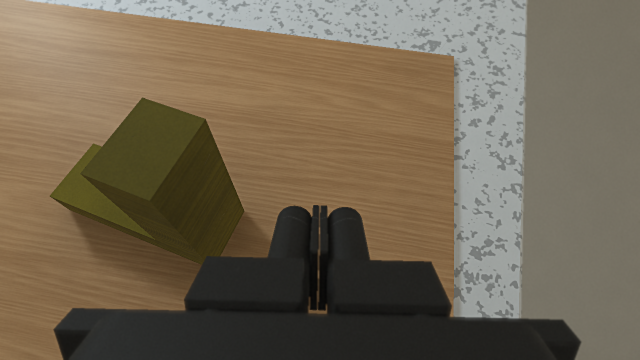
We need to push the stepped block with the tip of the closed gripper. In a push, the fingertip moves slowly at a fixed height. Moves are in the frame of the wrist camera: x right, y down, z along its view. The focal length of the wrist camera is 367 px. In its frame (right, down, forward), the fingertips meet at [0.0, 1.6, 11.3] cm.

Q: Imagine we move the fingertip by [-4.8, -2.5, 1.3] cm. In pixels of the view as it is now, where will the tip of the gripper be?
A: [179, 154]

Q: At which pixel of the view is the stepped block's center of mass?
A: [163, 196]

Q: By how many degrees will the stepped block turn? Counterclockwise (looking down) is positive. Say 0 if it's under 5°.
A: 11

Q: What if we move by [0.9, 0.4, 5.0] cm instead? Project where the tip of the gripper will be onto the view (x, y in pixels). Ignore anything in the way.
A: [340, 224]
